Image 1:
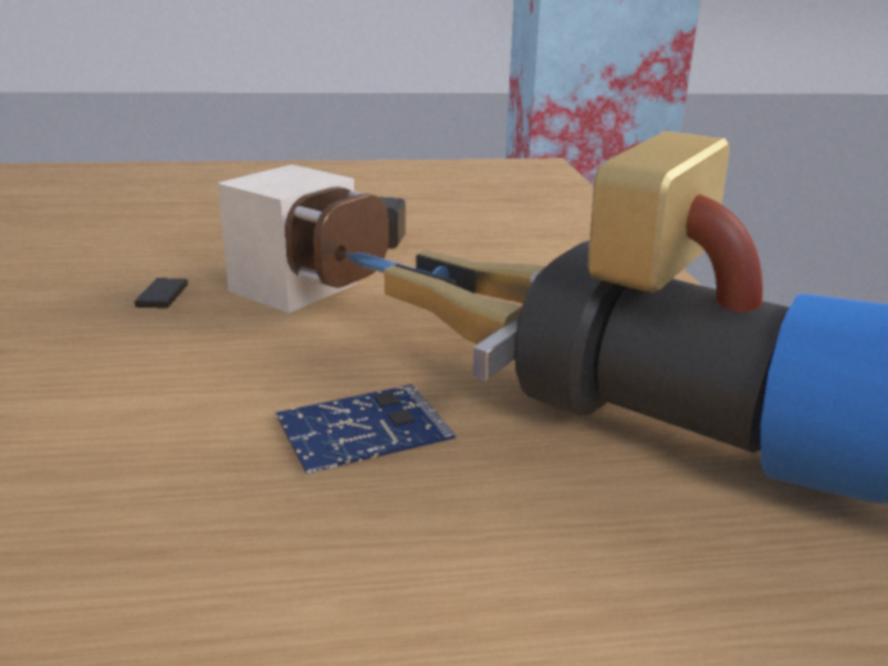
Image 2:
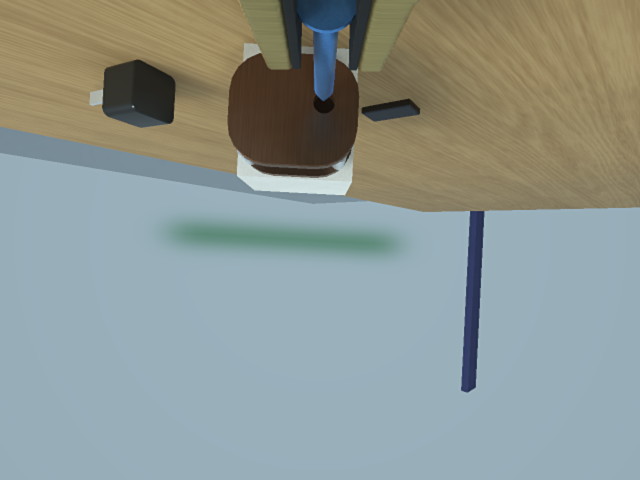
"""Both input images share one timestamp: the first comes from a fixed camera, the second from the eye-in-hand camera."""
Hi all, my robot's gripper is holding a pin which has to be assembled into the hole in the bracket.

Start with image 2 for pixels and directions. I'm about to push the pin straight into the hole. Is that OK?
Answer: Yes. It's lined up and straight, so push it straight in.
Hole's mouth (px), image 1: (340, 253)
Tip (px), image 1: (345, 254)
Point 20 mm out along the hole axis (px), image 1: (374, 263)
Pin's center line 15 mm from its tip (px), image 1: (370, 262)
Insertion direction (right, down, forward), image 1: [-0.80, -0.27, 0.53]
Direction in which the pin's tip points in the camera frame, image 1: [-0.80, -0.27, 0.53]
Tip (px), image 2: (323, 99)
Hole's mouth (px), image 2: (324, 102)
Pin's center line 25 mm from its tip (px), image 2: (324, 64)
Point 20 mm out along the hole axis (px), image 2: (325, 77)
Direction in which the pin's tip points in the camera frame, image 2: [0.00, 0.01, 1.00]
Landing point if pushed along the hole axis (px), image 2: (323, 102)
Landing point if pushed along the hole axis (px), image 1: (340, 253)
